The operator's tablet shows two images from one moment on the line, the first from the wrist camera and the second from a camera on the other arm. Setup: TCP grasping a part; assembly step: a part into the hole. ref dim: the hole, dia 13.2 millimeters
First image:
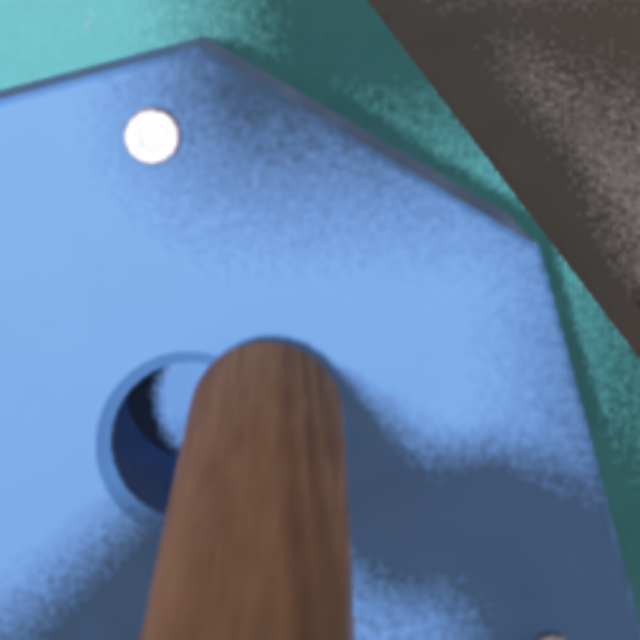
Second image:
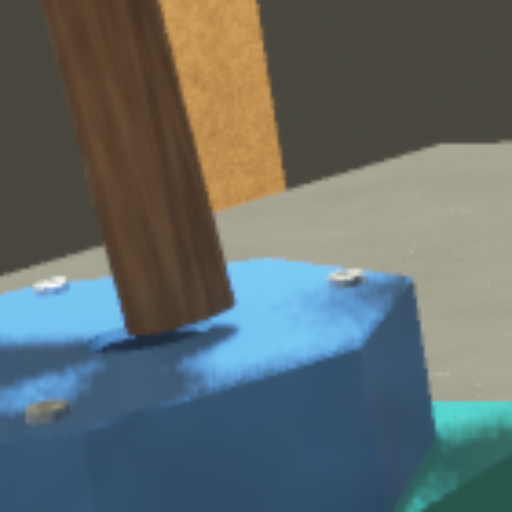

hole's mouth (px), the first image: x=187, y=444
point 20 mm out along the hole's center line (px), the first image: x=176, y=526
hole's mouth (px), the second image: x=147, y=334
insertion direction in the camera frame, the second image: [0.14, 0.98, 0.10]
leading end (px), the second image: x=181, y=317
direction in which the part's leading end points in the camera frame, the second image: [0.23, 0.97, 0.10]
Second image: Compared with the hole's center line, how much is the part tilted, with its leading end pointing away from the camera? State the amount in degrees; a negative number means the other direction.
-1
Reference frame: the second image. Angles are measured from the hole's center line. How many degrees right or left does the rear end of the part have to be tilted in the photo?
5° right.
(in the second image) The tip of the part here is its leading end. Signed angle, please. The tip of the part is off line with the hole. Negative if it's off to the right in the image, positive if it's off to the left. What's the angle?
-5°
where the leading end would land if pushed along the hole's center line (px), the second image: x=184, y=337
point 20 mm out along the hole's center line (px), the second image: x=120, y=168
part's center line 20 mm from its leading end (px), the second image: x=138, y=151
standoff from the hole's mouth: 2.4 mm
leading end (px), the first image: x=266, y=418
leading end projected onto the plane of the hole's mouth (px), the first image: x=265, y=410
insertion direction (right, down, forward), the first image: [-0.02, 0.04, 1.00]
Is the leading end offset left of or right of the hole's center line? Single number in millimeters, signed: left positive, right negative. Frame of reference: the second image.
-4.2
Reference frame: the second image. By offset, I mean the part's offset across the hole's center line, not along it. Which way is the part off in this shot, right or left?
It's off to the right.
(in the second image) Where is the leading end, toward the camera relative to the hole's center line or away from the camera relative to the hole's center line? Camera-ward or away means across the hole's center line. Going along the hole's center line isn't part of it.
toward
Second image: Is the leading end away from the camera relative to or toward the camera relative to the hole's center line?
toward
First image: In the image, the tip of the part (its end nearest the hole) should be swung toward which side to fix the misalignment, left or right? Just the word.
left
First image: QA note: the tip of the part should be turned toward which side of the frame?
Left
